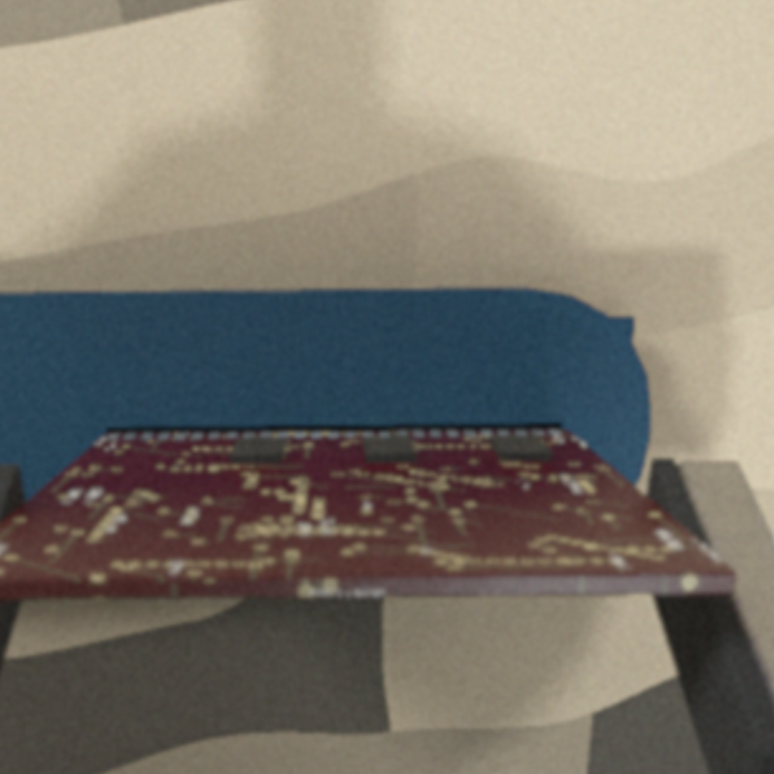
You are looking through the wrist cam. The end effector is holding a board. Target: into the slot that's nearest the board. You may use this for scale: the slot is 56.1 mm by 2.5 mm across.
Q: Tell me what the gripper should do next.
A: It's lined up and straight, so push it straight in.
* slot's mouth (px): (334, 434)
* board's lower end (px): (337, 438)
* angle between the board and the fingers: 22.6°
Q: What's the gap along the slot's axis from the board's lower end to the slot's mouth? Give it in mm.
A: Unclear when looking along the axis: about 0 to 13 mm. A side view would settle it.
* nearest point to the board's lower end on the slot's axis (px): (334, 440)
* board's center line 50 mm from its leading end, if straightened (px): (338, 529)
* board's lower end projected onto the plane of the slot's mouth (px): (337, 433)
